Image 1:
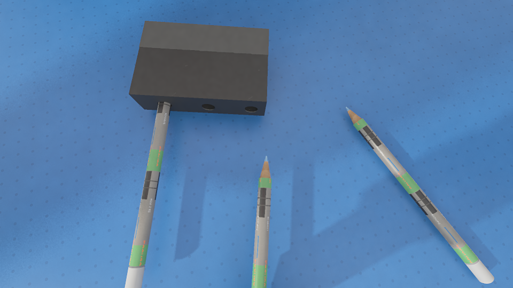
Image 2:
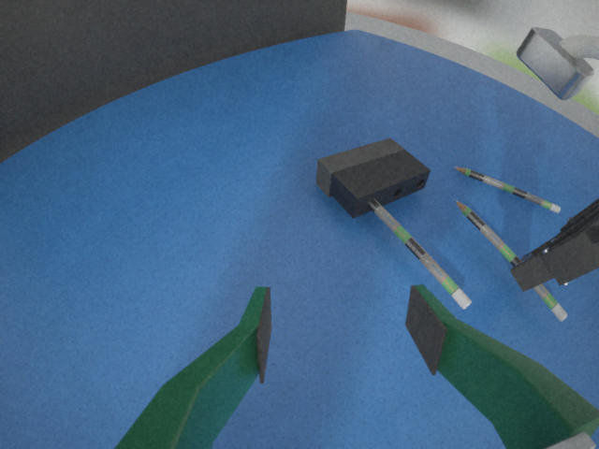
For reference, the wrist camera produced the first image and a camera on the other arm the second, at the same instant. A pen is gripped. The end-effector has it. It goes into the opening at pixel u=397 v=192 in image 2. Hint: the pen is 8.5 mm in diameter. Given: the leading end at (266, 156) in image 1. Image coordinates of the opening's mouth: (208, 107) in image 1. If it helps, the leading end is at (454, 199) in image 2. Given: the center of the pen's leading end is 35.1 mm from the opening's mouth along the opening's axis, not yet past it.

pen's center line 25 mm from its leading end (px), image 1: (264, 194)
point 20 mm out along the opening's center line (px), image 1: (205, 133)
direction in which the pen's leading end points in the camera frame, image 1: [0.07, -0.96, 0.27]
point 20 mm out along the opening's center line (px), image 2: (412, 206)
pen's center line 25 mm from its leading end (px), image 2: (472, 217)
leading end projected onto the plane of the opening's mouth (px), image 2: (429, 177)
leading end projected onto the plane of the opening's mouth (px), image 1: (267, 108)
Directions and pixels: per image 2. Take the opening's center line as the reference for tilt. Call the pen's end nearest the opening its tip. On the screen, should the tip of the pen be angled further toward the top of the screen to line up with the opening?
No
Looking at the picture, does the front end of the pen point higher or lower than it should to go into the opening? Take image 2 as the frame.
higher
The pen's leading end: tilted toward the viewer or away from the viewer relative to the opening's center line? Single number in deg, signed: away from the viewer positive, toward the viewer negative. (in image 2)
1
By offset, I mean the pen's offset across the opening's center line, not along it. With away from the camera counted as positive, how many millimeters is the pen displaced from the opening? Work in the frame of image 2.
29.8 mm
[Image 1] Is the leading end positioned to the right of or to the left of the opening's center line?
right
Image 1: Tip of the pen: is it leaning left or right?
Right.
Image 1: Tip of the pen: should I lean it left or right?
Left.
